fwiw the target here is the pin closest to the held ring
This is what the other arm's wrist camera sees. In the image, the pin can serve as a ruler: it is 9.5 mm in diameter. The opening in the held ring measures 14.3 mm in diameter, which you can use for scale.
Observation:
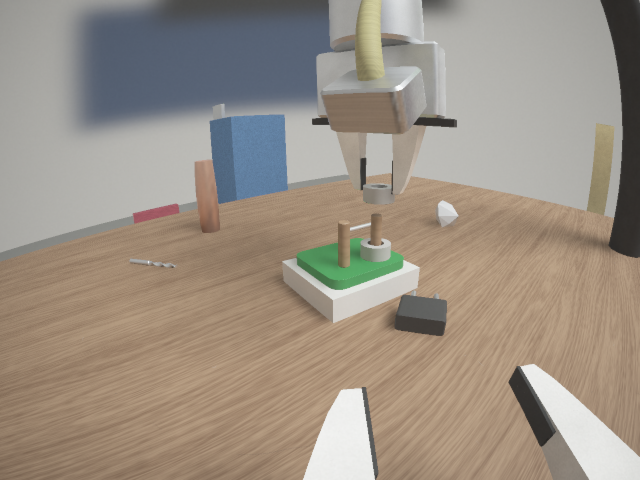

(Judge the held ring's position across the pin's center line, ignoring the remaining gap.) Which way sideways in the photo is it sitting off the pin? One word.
right
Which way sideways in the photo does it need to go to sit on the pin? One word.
left
